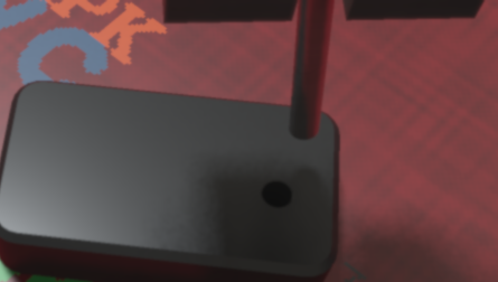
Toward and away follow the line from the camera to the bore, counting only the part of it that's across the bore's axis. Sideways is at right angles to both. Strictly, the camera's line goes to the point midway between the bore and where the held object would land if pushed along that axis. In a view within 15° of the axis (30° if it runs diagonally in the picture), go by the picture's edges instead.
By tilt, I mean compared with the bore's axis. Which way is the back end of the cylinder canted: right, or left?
It's canted left.

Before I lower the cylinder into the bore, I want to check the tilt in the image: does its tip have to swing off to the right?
No

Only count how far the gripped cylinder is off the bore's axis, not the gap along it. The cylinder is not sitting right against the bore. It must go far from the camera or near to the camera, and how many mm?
Near to the camera, by 5.9 mm.
